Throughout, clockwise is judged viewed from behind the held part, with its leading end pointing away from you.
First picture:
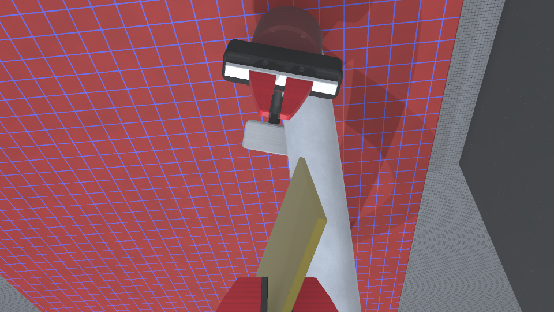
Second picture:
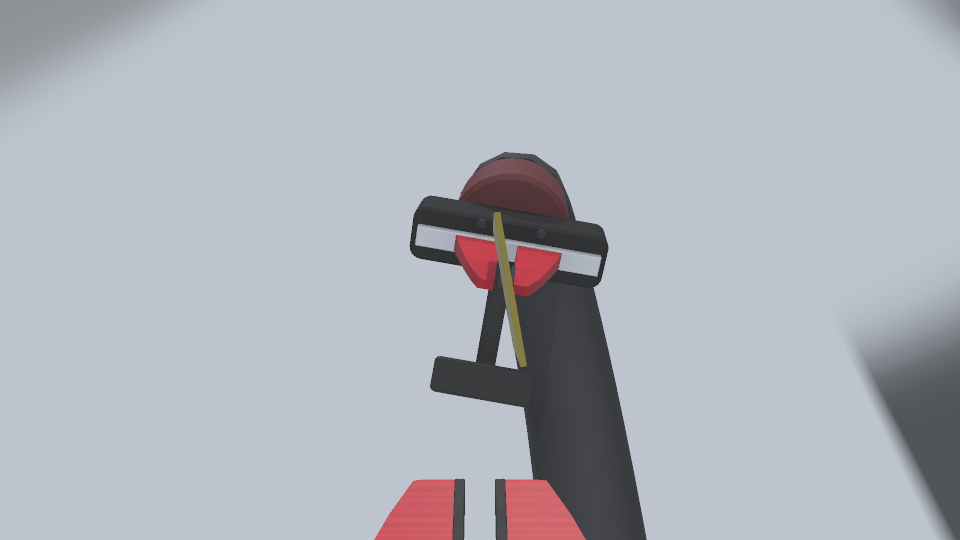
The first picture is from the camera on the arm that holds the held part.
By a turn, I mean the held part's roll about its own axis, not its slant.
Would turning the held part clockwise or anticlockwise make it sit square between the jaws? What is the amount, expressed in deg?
20 degrees anticlockwise
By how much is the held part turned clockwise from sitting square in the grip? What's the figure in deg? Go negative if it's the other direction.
+20
